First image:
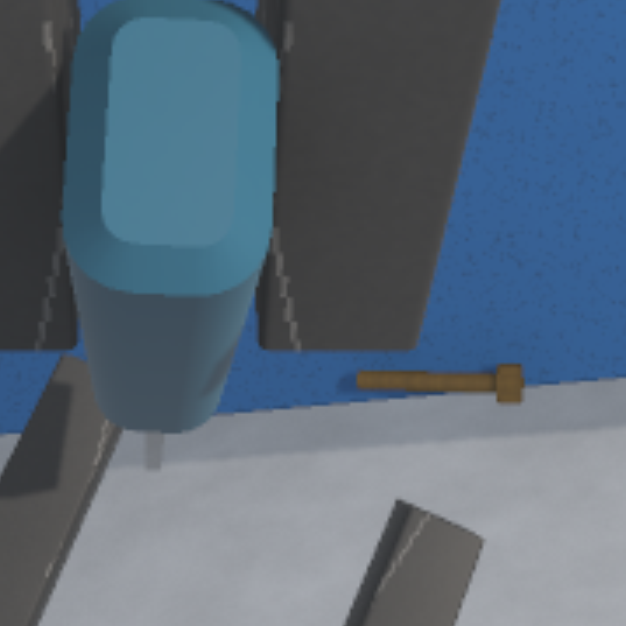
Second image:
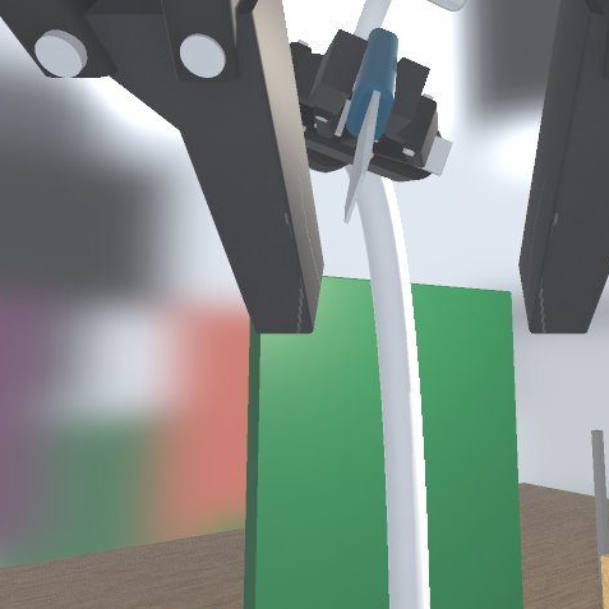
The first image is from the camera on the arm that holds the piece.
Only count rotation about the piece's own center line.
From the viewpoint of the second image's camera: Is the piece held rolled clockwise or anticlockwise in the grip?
Anticlockwise

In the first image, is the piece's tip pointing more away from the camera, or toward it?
Away

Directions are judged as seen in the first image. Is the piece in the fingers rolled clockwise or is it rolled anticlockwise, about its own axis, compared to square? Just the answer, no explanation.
Clockwise
